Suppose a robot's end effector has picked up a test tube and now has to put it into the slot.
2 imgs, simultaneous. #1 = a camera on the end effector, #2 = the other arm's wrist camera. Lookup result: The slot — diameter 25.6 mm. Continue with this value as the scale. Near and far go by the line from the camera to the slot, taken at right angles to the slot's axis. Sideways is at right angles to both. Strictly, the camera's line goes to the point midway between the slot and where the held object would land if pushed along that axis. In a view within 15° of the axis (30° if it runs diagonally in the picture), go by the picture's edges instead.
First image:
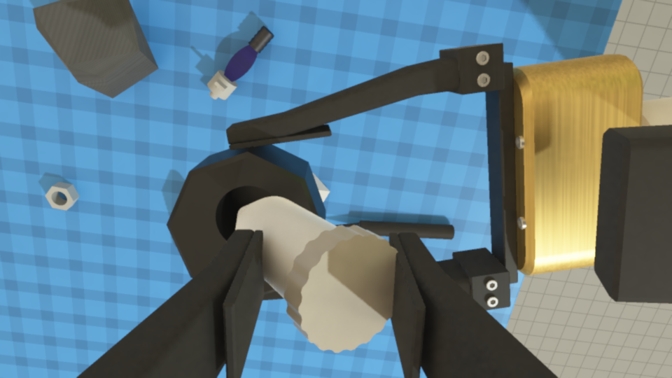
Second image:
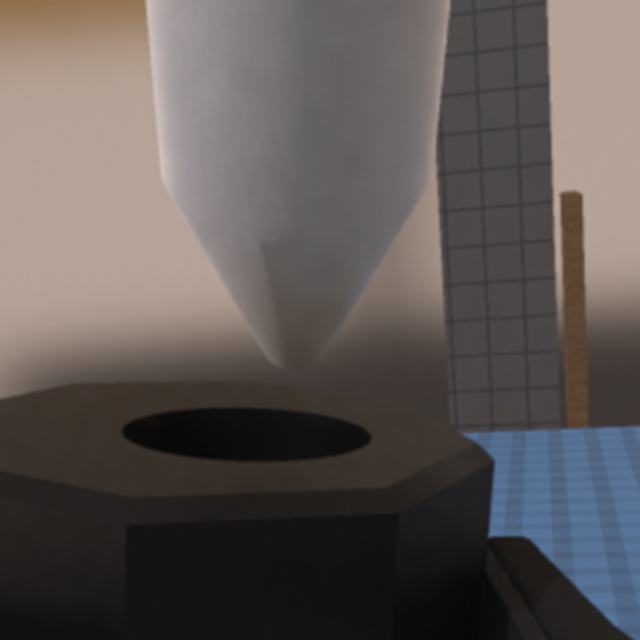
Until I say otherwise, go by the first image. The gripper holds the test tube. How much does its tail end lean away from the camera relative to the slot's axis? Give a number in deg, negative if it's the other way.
-16
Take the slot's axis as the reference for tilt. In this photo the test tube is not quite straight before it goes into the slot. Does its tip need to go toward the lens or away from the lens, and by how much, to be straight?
Toward the lens, 16°
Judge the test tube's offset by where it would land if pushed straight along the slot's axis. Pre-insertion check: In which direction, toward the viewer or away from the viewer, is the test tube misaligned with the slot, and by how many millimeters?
Toward the viewer, 4.2 mm
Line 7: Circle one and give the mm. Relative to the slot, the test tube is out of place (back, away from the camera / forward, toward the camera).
Forward, toward the camera, 4.2 mm
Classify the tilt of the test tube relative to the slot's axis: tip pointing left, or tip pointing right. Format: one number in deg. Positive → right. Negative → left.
-27
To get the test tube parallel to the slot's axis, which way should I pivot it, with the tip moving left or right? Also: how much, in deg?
27° right
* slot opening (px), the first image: (249, 218)
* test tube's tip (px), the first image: (245, 214)
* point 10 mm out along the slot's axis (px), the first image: (244, 227)
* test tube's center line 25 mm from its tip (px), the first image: (275, 236)
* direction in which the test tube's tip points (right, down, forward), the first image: [-0.52, -0.23, 0.82]
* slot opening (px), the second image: (246, 431)
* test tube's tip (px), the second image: (294, 351)
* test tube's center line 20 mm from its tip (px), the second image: (295, 174)
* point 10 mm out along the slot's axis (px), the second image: (249, 334)
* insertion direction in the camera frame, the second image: [-0.02, 0.97, 0.25]
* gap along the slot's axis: 8.5 mm
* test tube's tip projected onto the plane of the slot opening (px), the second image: (291, 434)
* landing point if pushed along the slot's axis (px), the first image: (249, 206)
